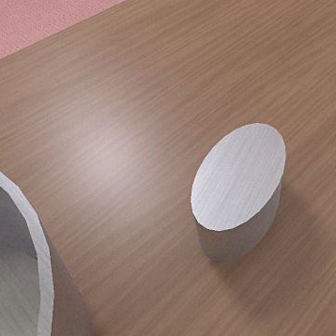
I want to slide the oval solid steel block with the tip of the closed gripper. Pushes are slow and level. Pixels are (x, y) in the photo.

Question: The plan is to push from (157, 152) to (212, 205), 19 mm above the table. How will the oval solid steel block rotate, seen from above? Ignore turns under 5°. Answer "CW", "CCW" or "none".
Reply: CCW
